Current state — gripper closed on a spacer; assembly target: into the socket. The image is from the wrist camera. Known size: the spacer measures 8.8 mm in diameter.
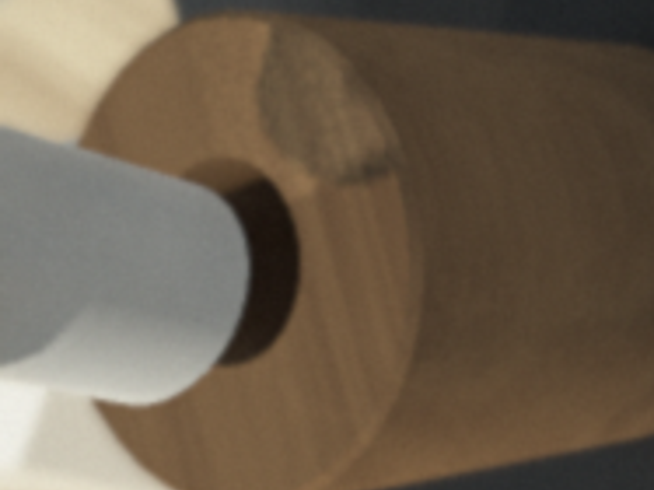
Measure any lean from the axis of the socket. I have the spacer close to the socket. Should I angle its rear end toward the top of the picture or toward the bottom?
Bottom

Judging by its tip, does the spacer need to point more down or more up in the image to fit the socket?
up

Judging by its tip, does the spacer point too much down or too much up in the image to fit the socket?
down

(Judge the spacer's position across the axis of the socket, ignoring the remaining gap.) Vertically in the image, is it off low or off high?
Low

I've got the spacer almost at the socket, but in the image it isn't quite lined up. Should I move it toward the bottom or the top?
top

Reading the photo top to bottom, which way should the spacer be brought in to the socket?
Toward the top

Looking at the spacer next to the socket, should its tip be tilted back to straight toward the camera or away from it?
Its tip should be tilted back toward the camera.

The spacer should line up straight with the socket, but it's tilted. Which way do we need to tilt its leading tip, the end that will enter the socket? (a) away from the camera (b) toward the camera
b

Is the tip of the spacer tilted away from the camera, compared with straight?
Yes

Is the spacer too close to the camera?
Yes.

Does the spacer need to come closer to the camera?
No.

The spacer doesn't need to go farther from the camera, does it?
Yes, it does.
